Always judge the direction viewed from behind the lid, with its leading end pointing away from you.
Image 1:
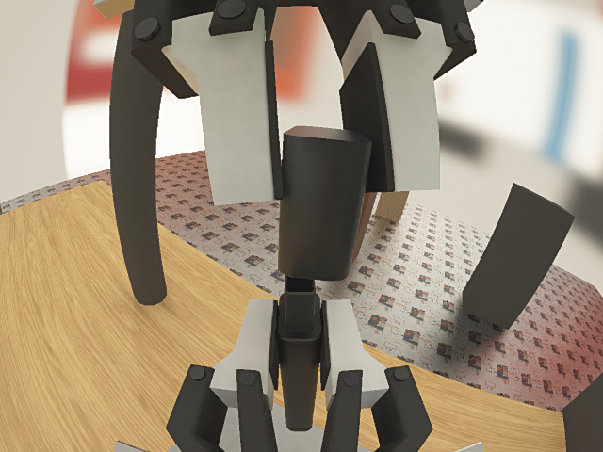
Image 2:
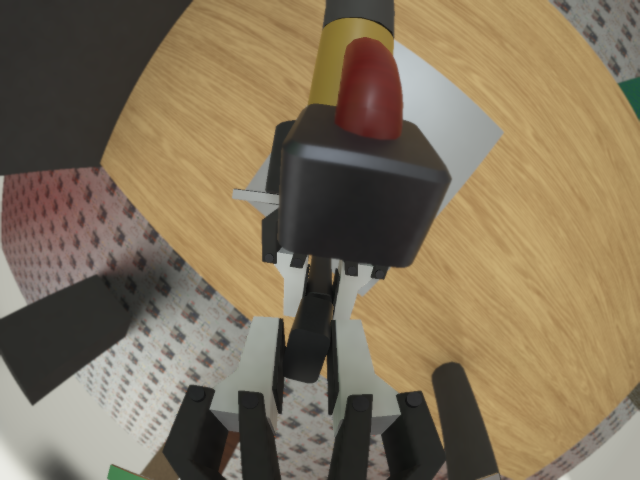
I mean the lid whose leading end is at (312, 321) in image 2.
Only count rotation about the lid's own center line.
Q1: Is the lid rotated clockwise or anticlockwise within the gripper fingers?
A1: Clockwise

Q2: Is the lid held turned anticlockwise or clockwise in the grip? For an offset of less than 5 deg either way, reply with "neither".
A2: Clockwise

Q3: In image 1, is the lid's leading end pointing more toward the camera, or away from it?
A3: Away
